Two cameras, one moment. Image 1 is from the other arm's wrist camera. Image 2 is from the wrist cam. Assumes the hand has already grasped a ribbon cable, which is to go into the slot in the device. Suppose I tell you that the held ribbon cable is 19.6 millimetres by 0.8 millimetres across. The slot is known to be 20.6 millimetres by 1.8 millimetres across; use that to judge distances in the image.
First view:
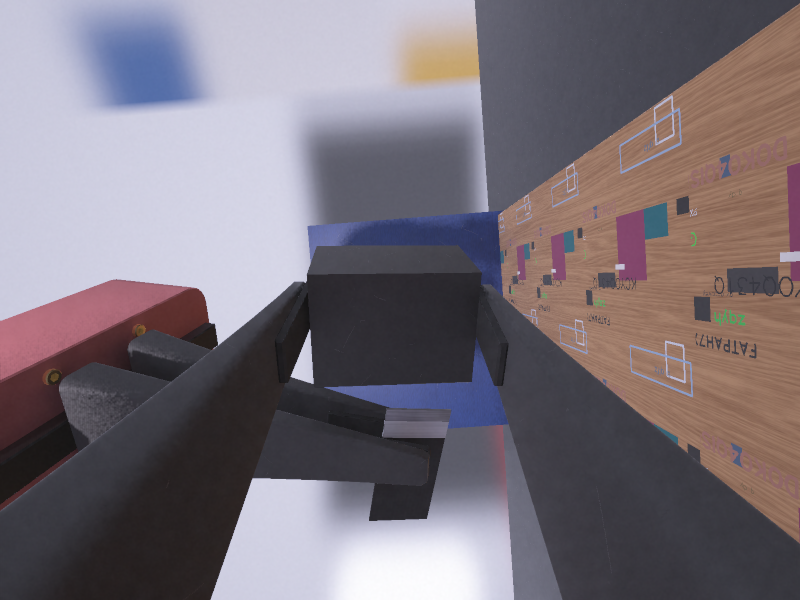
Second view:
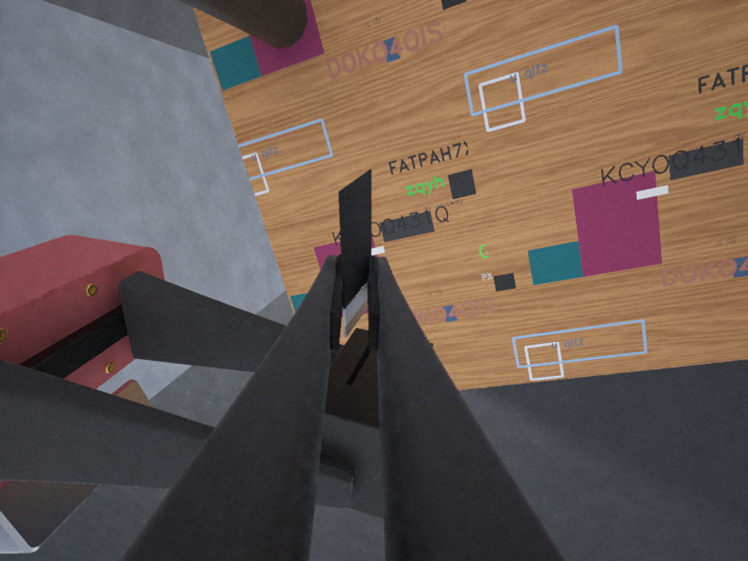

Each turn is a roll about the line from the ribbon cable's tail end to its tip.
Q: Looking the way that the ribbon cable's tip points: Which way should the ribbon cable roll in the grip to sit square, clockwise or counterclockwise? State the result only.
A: counterclockwise
